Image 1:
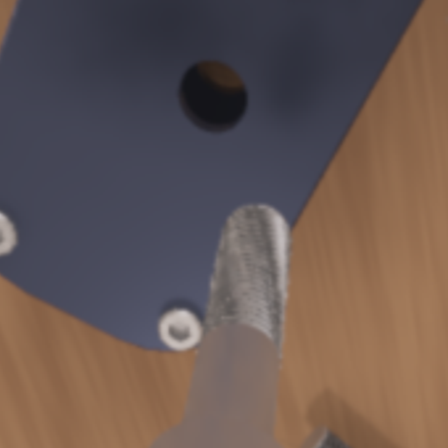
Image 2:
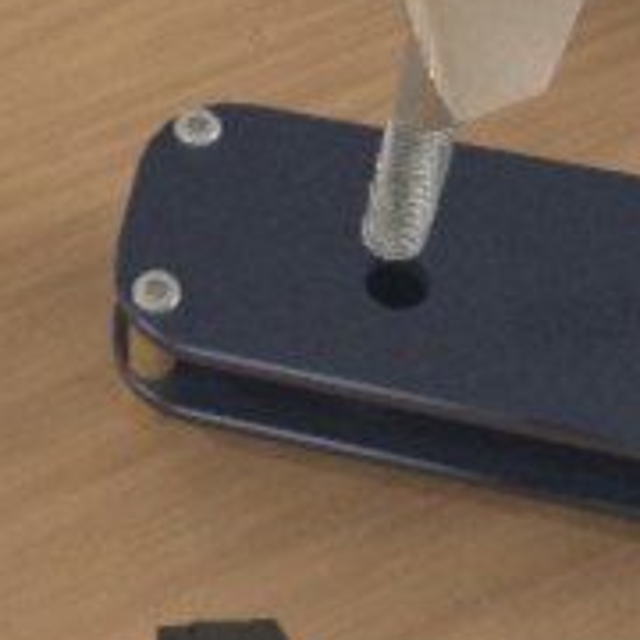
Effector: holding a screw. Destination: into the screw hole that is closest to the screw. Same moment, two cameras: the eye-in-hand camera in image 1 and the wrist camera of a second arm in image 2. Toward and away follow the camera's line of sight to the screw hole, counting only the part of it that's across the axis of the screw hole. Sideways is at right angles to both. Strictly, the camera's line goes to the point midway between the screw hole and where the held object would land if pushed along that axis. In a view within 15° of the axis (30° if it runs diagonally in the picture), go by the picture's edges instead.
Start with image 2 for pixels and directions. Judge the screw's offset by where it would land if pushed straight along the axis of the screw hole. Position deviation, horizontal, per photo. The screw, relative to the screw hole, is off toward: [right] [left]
Left
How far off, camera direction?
7.9 mm too close to the camera.
